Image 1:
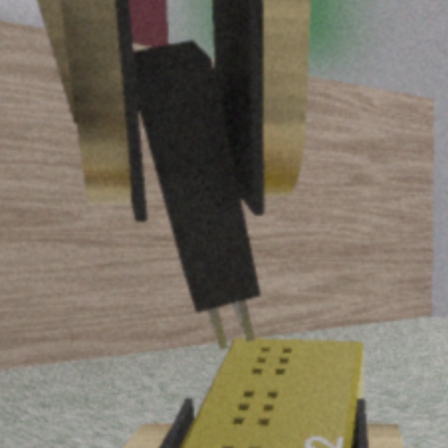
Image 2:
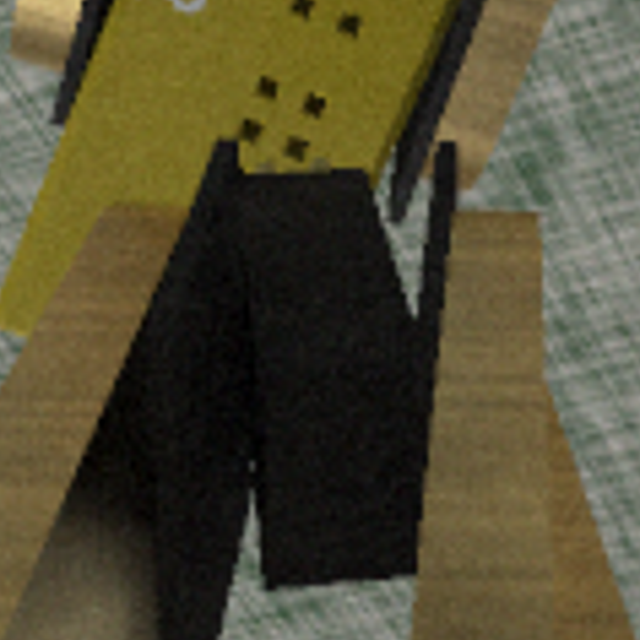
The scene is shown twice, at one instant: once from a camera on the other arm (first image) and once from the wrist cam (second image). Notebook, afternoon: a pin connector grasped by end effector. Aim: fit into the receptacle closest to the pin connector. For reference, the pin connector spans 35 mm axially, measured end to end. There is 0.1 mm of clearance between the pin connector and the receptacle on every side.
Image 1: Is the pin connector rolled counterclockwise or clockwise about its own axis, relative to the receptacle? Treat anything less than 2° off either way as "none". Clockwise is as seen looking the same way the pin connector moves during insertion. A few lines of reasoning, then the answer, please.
Across its tip, its midline runs from (214, 334) to (248, 325)
Matched to the receptacle, that would run from (215, 330) to (248, 328)
So it's rolled about 23° counterclockwise
=> counterclockwise

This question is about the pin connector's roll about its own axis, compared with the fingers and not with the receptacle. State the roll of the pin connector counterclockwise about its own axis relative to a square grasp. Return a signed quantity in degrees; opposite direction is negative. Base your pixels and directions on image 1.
1

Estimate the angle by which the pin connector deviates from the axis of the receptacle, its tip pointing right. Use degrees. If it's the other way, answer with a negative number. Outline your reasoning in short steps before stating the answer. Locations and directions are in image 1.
Tip at (231, 329)
30 mm back along its center line: (175, 97)
If it were straight, that would be at (209, 90)
The difference has a component of 33.6 px left
At about 9.23 px/mm, that's 33.6 / 9.23 = 3.6 mm
Its tail end leans asin(3.6 / 30) = 7° that way, so its tip points right
=> 7

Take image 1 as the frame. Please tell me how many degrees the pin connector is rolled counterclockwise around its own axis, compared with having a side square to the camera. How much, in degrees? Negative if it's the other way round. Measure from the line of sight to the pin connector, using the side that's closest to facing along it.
4

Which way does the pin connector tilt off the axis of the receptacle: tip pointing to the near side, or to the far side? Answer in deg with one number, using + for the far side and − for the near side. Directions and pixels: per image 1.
5

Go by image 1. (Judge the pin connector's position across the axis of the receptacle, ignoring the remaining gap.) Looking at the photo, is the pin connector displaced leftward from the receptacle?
Yes

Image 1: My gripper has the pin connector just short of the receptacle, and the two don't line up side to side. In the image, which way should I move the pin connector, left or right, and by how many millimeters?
Right, 2.2 mm

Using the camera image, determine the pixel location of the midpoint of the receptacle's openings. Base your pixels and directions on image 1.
(255, 407)

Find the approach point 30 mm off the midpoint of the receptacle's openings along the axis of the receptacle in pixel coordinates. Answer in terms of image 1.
(238, 196)

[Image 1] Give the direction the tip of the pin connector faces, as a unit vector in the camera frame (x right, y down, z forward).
[0.12, 0.83, 0.55]

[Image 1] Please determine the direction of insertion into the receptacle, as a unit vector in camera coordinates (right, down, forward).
[0.01, 0.89, 0.46]

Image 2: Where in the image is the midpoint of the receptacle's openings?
(274, 139)

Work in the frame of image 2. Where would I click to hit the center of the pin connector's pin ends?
(294, 218)

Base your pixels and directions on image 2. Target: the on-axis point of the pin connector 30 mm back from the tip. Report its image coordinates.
(336, 434)

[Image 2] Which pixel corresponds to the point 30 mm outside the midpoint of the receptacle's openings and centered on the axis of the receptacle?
(235, 347)

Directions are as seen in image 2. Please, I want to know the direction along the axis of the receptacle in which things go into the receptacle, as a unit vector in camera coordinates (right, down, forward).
[-0.04, -0.29, 0.96]

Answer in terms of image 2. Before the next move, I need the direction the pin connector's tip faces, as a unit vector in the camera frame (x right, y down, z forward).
[-0.17, -0.22, 0.96]

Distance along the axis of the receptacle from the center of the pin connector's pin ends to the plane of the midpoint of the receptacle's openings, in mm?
12.3 mm

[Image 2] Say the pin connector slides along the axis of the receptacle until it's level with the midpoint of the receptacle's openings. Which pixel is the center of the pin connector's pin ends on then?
(305, 144)

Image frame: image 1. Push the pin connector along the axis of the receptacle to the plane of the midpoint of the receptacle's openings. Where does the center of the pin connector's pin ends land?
(239, 408)
